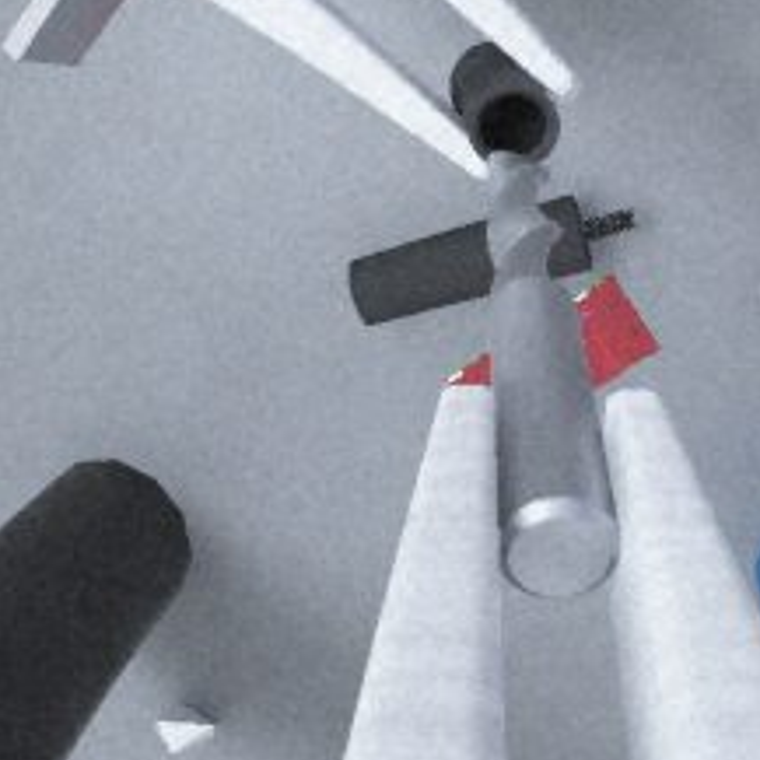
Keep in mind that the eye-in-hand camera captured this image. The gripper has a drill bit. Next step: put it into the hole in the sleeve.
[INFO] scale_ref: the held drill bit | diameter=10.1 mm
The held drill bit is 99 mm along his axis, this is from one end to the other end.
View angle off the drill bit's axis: 18°
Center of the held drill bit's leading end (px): [518, 168]
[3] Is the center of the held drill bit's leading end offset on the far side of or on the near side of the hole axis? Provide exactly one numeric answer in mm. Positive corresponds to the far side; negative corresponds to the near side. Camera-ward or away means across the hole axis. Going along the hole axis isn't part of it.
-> 4.4
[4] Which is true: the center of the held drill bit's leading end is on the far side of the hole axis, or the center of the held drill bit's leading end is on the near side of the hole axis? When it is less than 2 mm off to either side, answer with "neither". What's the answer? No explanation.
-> Far side
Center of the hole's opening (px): [513, 127]
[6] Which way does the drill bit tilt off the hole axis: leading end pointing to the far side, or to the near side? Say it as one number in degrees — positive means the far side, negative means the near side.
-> 0
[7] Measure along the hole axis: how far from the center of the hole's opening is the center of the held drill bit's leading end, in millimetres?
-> Hard to tell when looking along the axis: roughly 4 to 23 mm. A look from the side would help.
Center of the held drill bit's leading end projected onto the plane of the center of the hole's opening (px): [512, 154]
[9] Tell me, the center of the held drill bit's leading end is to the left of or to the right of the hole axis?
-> Left
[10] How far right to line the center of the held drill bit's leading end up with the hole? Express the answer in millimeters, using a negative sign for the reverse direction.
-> 1.8
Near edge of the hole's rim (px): [502, 97]
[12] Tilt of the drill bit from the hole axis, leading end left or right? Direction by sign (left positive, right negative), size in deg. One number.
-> -4
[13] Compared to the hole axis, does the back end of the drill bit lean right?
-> No
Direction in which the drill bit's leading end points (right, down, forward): [-0.08, -0.58, 0.81]
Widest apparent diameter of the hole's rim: 67 px
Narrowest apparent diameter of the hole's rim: 63 px
